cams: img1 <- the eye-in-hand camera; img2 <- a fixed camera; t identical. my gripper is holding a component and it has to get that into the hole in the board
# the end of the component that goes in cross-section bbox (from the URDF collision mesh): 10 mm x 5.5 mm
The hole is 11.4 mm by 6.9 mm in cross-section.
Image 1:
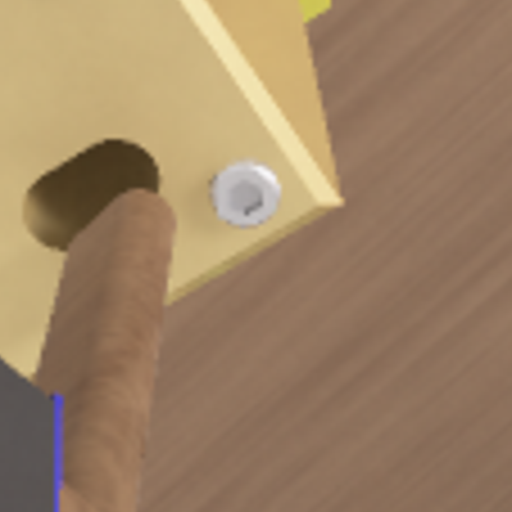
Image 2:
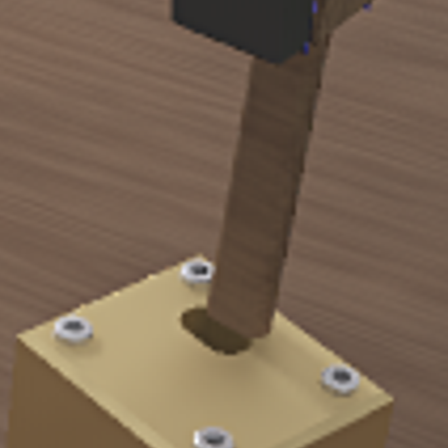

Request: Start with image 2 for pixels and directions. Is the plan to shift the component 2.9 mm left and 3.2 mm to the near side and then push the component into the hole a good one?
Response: No. Swing the component's back end 3° to the far side, pivoting on its leading end. Twist it 14° clockwise, as seen from its back end. Then make that move, and push it straight in.
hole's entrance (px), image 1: [90, 195]
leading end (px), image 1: [120, 241]
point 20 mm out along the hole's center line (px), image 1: [82, 300]
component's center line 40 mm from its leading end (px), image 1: [70, 494]
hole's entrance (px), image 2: [215, 330]
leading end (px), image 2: [238, 317]
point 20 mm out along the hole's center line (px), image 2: [233, 213]
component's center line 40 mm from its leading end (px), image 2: [283, 86]
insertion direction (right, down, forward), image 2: [-0.08, 0.82, 0.57]
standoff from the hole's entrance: 0.4 mm
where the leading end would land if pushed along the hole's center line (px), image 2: [238, 320]
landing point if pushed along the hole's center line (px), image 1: [120, 239]

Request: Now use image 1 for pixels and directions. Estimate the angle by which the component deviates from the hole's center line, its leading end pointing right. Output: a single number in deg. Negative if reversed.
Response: 3

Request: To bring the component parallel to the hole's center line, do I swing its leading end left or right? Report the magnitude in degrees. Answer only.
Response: left, 3°

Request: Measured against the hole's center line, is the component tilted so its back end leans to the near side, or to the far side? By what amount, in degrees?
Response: far side, 1°
